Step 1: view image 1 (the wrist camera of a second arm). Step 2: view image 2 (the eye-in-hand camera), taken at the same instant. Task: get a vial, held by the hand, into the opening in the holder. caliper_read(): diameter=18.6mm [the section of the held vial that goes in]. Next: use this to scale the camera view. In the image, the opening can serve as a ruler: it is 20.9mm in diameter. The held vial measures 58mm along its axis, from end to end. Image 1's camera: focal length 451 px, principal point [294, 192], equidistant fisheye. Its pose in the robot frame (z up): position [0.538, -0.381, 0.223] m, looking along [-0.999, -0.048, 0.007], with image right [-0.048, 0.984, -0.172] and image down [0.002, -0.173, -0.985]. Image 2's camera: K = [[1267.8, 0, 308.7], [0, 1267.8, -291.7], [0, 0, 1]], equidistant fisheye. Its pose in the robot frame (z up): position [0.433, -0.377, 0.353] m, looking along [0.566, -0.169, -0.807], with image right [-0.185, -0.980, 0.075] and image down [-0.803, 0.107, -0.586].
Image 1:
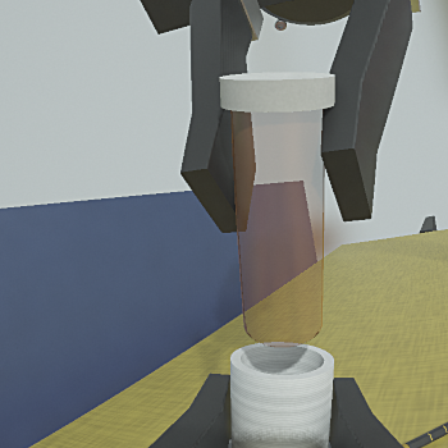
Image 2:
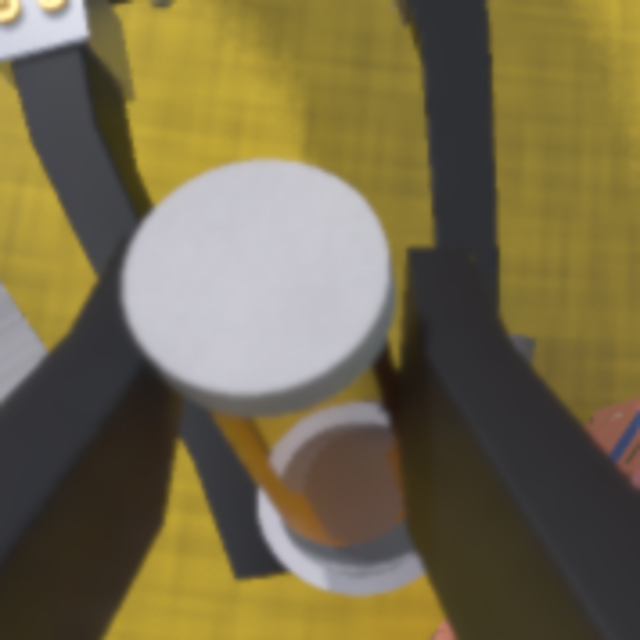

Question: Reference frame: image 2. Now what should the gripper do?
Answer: Tilt the vial's rear end 18.5 deg toward the bottom of the picture, pivoting on its tip. Move the vial 3.2 mm toward the bottom of the picture. Then push it straight in.
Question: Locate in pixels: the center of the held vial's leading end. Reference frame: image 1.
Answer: [283, 326]
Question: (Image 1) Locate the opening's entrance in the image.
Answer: [282, 358]
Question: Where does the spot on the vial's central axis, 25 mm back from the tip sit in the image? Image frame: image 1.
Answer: [280, 230]
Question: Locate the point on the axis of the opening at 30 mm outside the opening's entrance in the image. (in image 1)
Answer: [286, 240]
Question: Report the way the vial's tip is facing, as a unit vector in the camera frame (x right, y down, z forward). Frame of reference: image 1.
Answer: [0.01, 0.95, 0.32]
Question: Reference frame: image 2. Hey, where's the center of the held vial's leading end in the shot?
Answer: [345, 476]
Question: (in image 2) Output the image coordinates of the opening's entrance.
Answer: [359, 499]
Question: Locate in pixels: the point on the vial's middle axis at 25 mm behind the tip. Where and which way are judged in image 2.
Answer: [313, 407]
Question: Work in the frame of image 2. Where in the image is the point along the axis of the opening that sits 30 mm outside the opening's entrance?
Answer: [332, 508]
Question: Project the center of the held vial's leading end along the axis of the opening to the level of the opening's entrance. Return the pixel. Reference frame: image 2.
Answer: [352, 475]
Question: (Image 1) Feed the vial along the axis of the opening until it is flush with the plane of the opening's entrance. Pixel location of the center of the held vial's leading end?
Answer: [282, 363]
